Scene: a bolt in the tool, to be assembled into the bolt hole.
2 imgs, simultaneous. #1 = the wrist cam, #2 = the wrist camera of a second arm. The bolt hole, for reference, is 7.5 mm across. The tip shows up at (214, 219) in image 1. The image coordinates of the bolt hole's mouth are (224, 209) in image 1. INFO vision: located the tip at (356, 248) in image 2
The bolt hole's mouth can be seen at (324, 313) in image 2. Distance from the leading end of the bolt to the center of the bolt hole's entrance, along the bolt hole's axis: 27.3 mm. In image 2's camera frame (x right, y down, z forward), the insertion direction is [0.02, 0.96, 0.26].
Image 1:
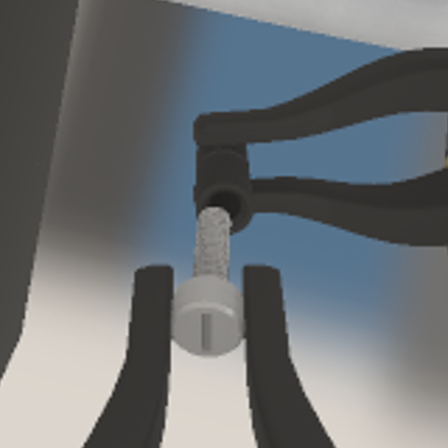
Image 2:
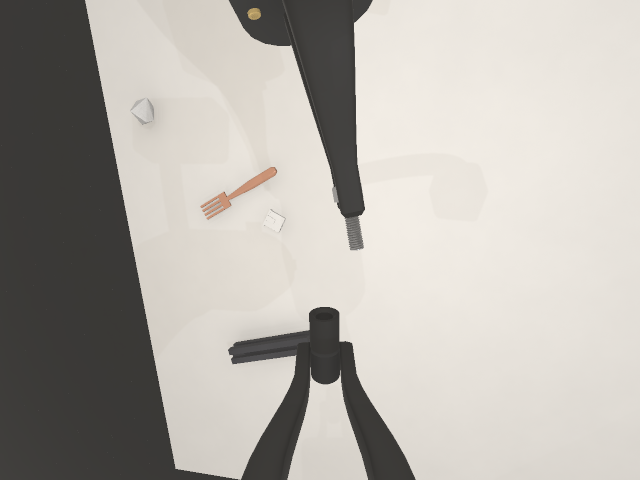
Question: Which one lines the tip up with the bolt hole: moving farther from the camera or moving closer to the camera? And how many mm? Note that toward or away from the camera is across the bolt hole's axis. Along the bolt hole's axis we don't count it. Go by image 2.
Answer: 3.5 mm closer
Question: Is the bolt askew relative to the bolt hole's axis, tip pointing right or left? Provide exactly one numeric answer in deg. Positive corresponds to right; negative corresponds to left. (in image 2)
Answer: +10
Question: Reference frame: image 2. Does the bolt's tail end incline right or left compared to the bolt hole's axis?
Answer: left
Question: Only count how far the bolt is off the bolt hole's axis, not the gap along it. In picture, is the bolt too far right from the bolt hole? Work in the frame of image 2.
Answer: Yes
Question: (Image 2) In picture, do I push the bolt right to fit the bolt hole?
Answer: No
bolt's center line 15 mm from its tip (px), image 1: (210, 280)
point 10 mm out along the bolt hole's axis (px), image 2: (323, 291)
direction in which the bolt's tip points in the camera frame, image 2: [0.19, 0.96, 0.20]
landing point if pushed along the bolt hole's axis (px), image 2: (356, 310)
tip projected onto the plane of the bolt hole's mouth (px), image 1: (212, 152)
